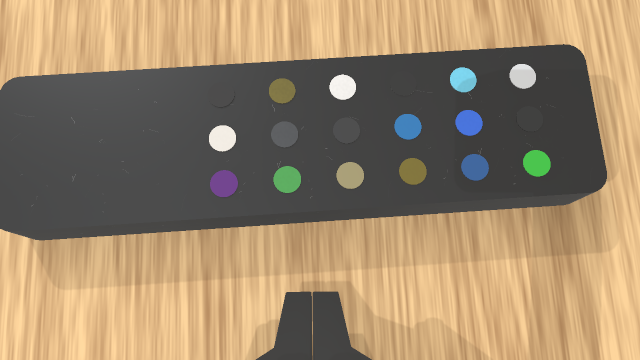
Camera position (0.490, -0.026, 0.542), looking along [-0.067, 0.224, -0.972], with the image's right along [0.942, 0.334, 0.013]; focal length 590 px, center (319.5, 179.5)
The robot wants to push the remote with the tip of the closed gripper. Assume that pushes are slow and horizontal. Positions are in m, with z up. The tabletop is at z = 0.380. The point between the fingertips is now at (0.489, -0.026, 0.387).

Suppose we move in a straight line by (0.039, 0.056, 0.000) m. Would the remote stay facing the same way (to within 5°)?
No

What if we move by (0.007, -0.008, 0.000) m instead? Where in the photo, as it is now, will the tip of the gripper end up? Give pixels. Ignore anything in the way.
(327, 358)
